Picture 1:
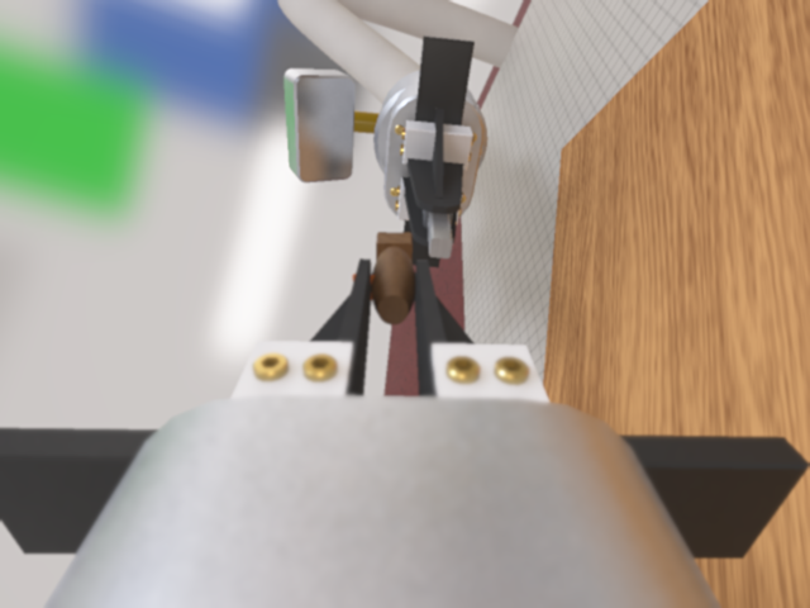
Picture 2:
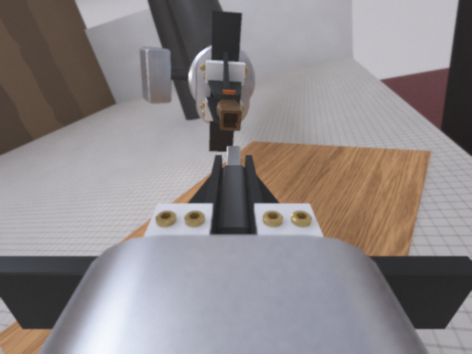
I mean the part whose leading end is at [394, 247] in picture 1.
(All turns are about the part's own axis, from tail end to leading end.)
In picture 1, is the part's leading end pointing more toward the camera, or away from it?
away

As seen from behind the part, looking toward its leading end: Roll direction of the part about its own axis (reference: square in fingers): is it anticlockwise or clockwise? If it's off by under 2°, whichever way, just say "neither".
neither

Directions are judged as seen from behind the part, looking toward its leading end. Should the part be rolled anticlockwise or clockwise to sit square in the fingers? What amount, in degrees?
0°
